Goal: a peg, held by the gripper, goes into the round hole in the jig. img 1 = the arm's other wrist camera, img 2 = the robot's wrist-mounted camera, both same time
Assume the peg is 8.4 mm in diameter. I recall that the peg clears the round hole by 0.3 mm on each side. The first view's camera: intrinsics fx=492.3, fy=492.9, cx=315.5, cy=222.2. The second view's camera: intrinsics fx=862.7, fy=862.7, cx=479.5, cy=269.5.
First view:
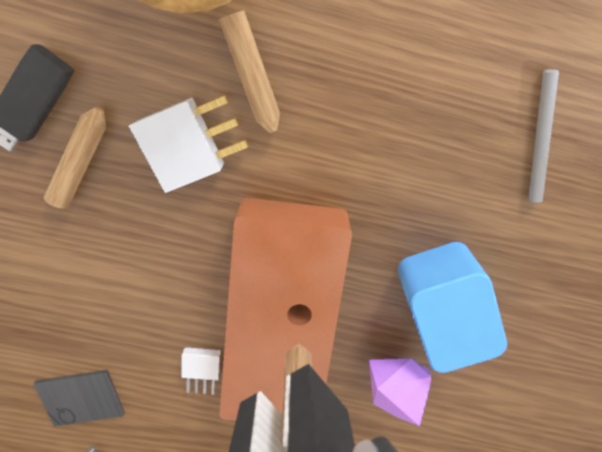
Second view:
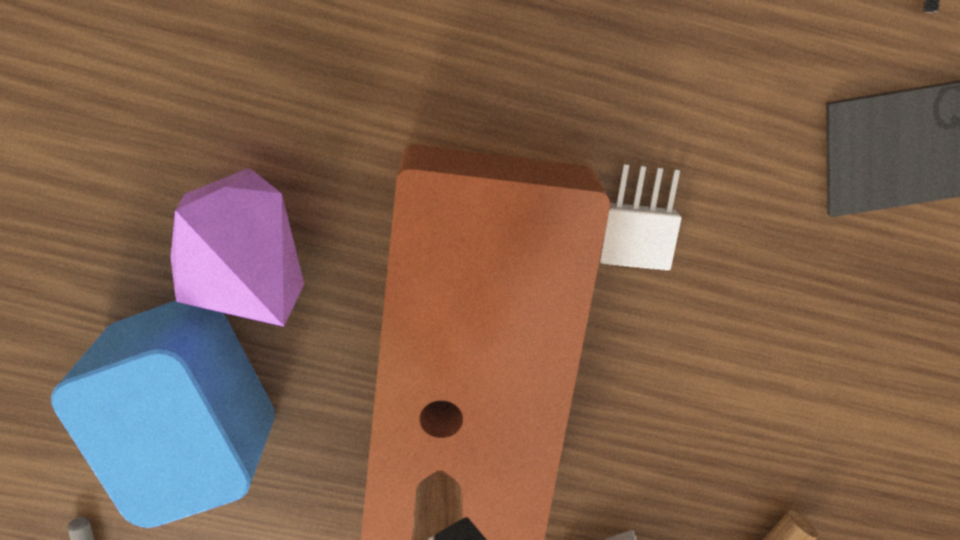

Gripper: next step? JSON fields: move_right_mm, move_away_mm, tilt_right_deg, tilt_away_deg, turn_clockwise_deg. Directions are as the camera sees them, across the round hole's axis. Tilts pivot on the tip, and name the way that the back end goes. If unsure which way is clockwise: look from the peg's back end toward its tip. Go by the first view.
{"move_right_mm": 0.1, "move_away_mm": 0.1, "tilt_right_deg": 0, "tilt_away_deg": 0, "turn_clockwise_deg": 0}
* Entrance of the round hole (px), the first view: [299, 314]
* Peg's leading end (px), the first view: [298, 348]
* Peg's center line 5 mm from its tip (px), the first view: [298, 357]
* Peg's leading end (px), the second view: [439, 477]
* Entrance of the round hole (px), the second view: [441, 419]
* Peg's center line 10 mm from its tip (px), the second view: [438, 511]
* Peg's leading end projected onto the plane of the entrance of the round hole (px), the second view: [441, 419]
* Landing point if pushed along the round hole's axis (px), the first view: [299, 314]
